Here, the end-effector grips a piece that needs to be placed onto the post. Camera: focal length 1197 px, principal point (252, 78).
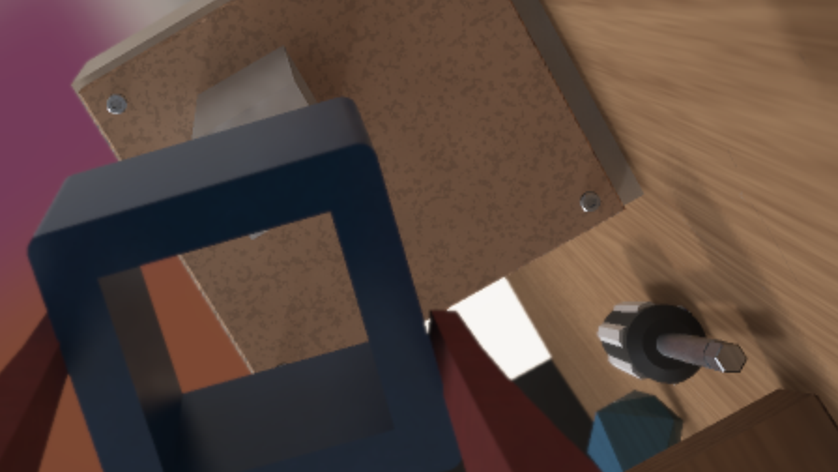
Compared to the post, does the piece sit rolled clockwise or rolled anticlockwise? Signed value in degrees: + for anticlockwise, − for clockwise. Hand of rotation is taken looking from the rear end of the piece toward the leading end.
-14
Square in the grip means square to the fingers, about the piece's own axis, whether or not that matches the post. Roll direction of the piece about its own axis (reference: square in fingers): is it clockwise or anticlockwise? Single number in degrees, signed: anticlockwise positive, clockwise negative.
17
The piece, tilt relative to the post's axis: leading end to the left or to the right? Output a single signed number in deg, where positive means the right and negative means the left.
1
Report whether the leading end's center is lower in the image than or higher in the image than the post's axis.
Higher
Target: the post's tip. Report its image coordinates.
(272, 161)
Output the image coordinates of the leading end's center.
(248, 276)
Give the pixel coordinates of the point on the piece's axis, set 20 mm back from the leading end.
(248, 353)
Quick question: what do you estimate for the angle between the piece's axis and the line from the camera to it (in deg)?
20°
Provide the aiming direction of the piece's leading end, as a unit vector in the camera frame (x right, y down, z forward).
[0.00, -0.19, 0.98]
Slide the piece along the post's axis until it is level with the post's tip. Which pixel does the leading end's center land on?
(241, 138)
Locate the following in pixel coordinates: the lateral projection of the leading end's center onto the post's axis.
(295, 309)
